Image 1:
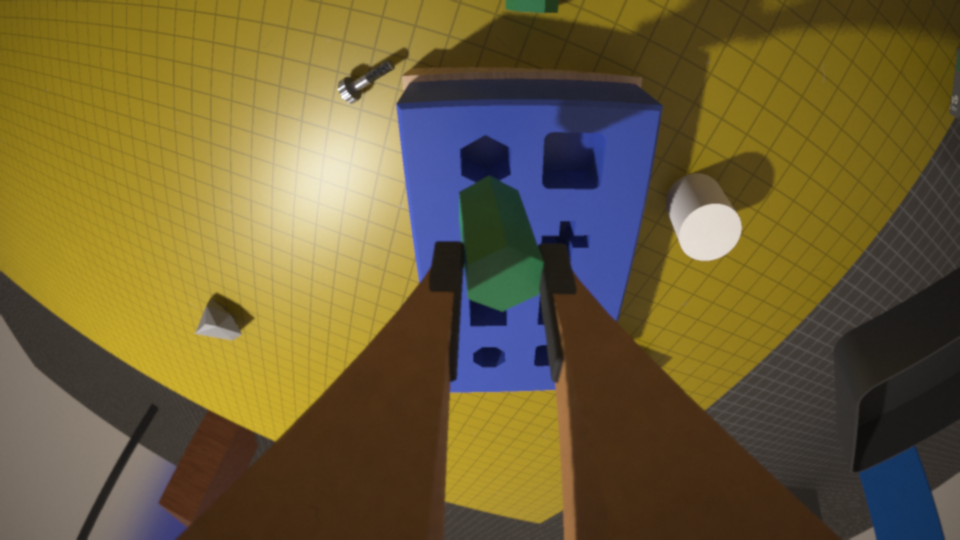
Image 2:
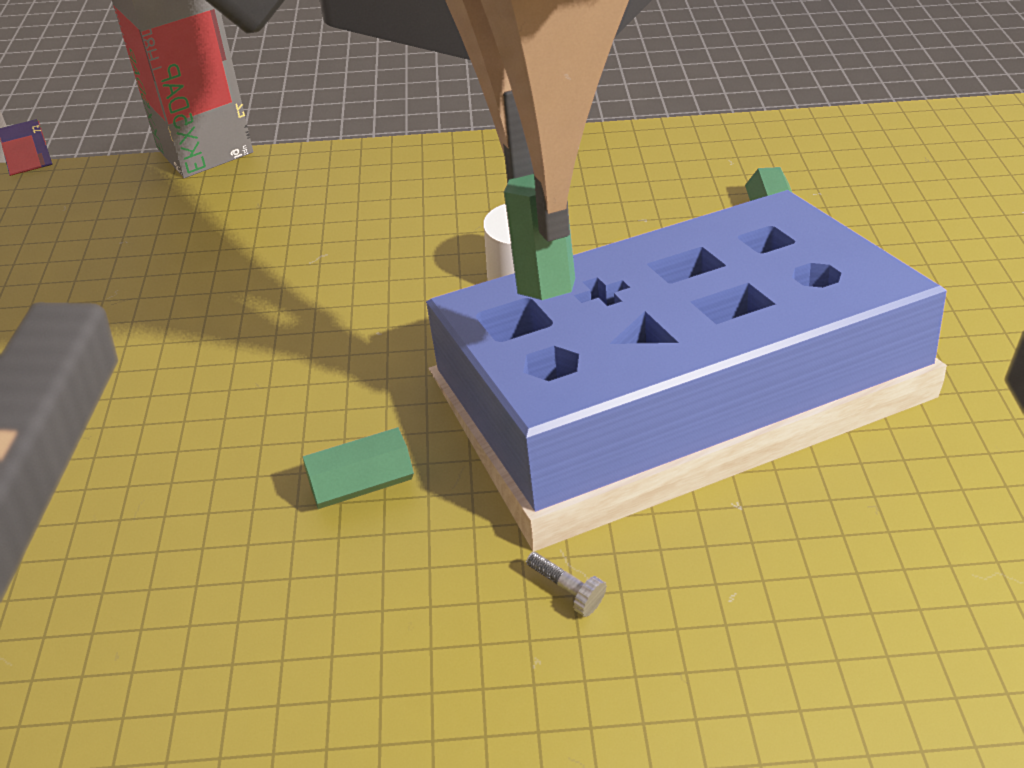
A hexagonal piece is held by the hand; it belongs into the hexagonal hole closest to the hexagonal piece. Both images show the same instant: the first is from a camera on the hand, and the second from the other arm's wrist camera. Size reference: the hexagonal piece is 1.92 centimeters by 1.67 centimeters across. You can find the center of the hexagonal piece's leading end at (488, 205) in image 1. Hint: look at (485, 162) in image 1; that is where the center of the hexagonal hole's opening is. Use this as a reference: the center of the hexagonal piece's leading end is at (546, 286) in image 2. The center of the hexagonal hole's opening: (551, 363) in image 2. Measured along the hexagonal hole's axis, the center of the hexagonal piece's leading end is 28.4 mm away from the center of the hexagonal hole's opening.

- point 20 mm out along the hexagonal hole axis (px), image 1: (486, 189)
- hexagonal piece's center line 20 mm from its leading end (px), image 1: (497, 246)
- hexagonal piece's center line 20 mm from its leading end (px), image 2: (539, 225)
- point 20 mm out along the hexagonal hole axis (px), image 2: (546, 310)
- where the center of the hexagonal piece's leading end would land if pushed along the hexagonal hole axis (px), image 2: (553, 361)
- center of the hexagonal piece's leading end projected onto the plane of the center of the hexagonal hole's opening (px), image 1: (486, 164)
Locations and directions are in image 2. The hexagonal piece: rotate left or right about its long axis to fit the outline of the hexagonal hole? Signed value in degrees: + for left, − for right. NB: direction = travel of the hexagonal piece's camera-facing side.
-3
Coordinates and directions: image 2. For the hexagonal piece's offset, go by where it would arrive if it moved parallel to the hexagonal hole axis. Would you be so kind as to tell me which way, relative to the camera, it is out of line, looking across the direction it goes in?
Away from the camera
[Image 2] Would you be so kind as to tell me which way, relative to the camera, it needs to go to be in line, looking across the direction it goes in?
Toward the camera
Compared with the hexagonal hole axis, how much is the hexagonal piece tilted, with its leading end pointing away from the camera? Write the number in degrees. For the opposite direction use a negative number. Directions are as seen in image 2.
-5
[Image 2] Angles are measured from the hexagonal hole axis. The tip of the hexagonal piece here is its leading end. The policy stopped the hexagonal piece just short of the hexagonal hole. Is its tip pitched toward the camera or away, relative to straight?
Its tip is pitched toward the camera.
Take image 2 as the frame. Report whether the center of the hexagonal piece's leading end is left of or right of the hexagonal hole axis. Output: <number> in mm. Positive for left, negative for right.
-1
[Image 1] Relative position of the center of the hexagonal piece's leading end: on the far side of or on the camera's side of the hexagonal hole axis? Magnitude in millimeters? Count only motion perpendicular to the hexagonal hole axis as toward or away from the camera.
1 mm to the far side
